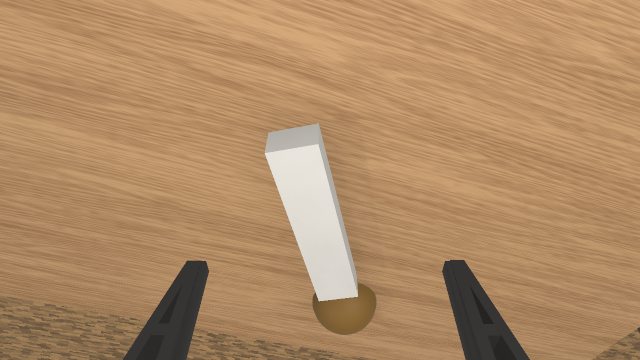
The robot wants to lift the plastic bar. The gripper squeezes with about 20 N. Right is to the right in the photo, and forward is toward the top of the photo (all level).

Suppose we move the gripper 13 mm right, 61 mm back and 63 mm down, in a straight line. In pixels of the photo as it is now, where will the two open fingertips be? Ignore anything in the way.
(280, 243) and (417, 243)

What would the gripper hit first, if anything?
Nothing
